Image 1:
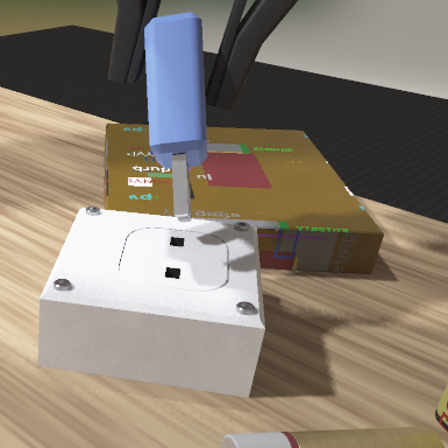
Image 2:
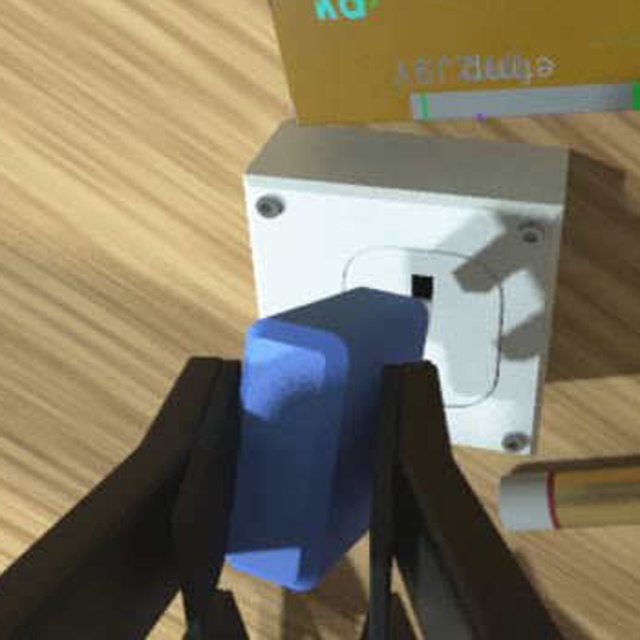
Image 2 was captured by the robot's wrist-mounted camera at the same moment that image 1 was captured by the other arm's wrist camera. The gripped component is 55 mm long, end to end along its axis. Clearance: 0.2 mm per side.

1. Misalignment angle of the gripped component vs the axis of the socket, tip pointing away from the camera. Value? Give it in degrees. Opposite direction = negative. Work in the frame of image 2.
25

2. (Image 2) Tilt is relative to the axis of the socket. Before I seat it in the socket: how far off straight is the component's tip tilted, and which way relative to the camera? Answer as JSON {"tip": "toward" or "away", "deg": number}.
{"tip": "away", "deg": 25}
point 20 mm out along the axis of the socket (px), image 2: [402, 398]
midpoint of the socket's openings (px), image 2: [421, 331]
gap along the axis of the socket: 12 mm
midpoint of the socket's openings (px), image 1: [175, 256]
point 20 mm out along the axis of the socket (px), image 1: [183, 196]
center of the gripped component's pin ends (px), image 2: [414, 369]

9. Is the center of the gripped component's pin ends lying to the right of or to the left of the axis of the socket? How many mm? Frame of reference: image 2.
right, 1 mm
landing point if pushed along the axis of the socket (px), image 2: [426, 328]

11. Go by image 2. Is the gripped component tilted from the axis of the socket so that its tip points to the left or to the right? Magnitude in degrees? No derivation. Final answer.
right, 16 deg

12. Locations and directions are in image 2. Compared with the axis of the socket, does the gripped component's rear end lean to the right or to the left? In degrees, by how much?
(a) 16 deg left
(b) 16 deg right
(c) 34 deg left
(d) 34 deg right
a
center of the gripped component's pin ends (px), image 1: [183, 219]
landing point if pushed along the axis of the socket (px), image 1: [178, 256]
